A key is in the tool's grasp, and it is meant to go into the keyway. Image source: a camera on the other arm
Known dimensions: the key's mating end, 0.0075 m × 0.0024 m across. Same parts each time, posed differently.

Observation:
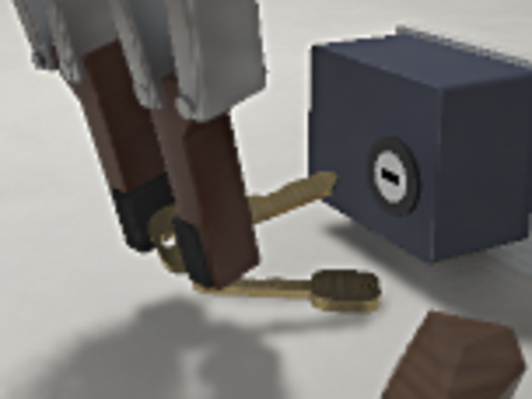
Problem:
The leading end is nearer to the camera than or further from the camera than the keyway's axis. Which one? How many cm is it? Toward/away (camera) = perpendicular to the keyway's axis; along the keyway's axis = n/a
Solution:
nearer, 0.21 cm
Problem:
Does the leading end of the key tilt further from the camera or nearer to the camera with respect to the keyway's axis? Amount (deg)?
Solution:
nearer, 15 degrees
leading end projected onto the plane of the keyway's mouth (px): x=392, y=165

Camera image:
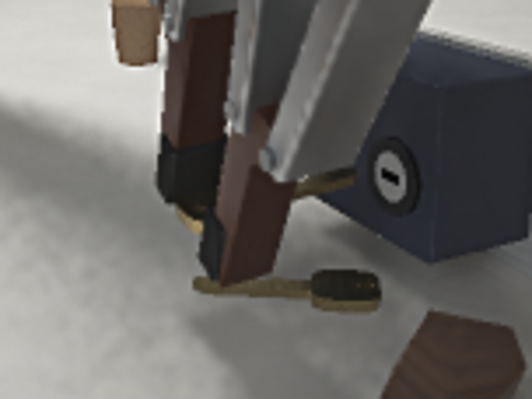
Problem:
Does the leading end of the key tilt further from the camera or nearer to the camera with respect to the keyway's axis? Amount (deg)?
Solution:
nearer, 2 degrees
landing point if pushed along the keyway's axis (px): x=388, y=166

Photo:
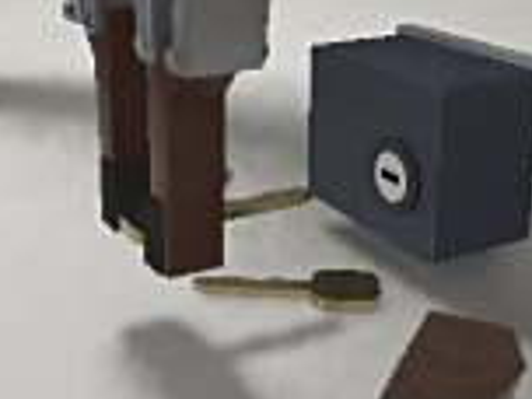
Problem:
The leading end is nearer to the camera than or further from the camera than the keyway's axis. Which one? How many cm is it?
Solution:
0.00 cm
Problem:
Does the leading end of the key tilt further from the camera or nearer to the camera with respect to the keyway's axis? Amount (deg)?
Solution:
0 degrees
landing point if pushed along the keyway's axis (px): x=390, y=176

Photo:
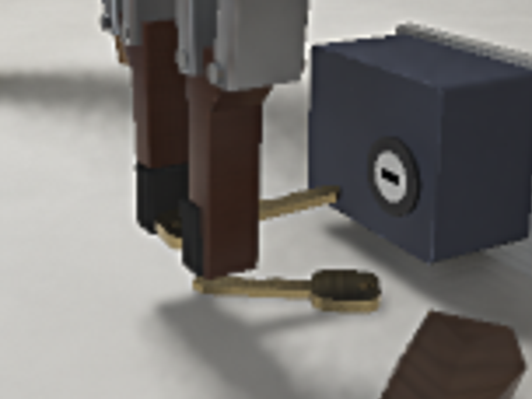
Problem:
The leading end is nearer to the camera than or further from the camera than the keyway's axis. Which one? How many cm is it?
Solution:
further, 0.32 cm
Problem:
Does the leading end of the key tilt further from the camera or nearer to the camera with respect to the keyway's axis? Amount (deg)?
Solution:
nearer, 5 degrees
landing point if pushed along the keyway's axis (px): x=384, y=181

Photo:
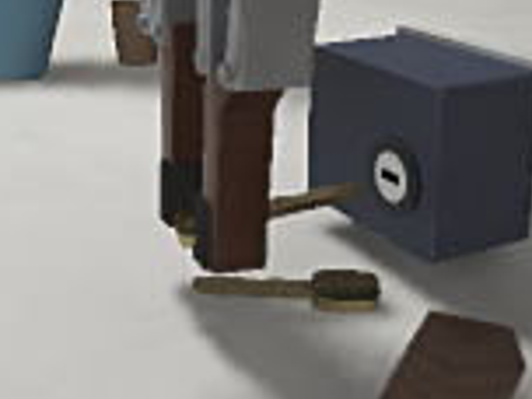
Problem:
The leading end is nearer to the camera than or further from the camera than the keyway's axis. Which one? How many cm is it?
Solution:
nearer, 0.09 cm
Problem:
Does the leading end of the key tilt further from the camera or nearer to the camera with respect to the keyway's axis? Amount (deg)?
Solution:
nearer, 19 degrees
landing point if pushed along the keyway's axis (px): x=393, y=180

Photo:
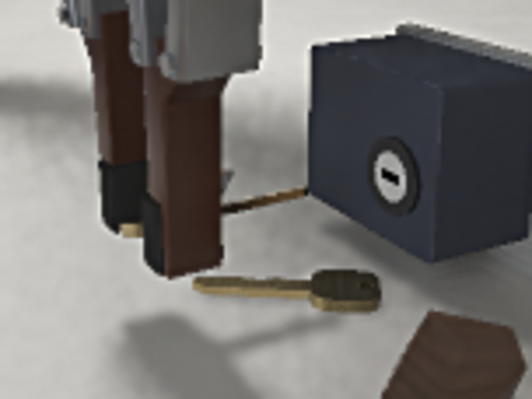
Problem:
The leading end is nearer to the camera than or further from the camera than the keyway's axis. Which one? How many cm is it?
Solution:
further, 0.21 cm
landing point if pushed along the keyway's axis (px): x=385, y=174

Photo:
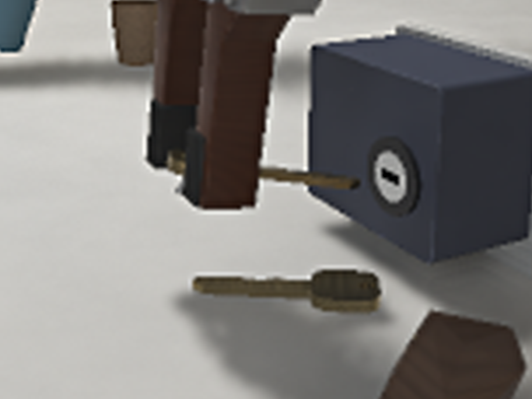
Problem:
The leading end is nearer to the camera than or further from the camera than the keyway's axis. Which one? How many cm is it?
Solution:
nearer, 0.31 cm
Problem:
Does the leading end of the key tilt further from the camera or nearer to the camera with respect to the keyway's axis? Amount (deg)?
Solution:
nearer, 16 degrees
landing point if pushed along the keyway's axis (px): x=397, y=175

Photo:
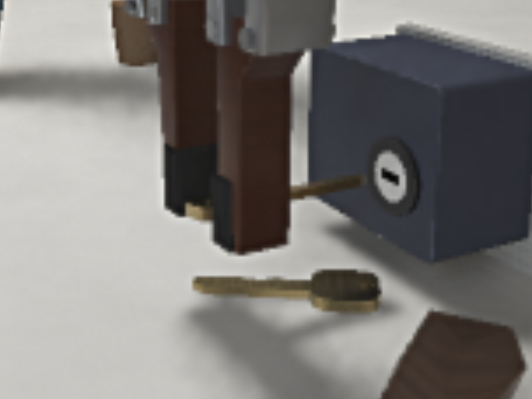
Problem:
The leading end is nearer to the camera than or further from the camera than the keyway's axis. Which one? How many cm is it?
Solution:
further, 0.08 cm
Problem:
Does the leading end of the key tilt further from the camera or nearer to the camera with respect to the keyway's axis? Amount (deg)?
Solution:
0 degrees
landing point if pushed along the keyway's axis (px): x=388, y=173
